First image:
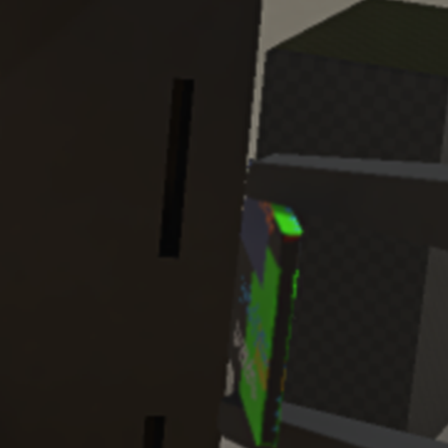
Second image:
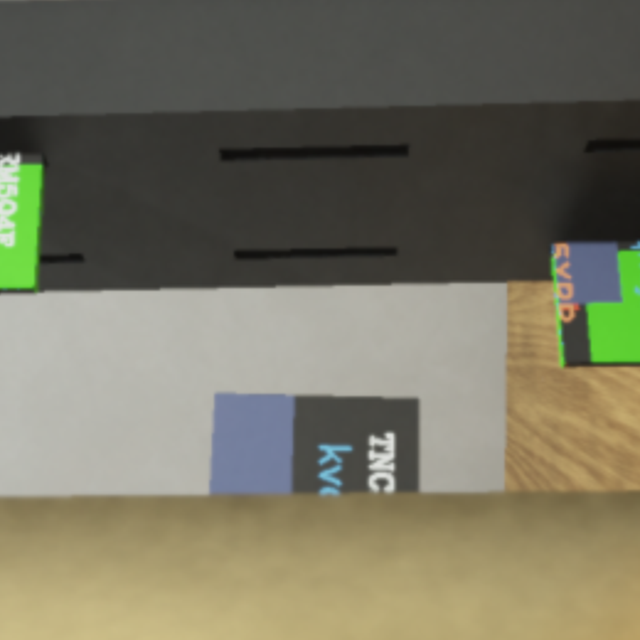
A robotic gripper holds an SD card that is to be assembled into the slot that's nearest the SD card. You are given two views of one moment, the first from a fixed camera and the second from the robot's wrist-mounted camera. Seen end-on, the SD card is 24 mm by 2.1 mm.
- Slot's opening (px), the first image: (176, 169)
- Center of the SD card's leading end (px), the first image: (246, 257)
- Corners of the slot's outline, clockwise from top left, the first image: (173, 78), (194, 79), (179, 258), (158, 257)
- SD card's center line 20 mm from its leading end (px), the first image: (266, 307)
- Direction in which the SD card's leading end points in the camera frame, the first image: [-0.04, -0.32, 0.95]
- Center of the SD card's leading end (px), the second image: (316, 398)
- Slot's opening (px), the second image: (314, 153)
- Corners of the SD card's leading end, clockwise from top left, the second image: (214, 392), (419, 397), (418, 403), (215, 398)
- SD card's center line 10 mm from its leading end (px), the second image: (314, 478)
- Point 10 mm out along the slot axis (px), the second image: (315, 220)
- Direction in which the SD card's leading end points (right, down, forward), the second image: [0.03, -0.96, 0.28]
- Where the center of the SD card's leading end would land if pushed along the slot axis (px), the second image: (312, 130)
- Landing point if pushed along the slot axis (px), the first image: (213, 170)
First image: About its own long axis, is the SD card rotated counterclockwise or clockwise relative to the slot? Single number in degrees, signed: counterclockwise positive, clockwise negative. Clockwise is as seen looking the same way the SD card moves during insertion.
-1
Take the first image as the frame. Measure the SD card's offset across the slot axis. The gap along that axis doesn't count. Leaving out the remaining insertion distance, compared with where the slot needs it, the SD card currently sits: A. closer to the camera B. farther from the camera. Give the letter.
B
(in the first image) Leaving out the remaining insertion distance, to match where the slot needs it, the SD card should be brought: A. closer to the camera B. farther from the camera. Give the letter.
A
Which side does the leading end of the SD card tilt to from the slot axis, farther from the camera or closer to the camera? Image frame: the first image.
Farther
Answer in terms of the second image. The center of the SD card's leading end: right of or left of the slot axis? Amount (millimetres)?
0.1 mm left
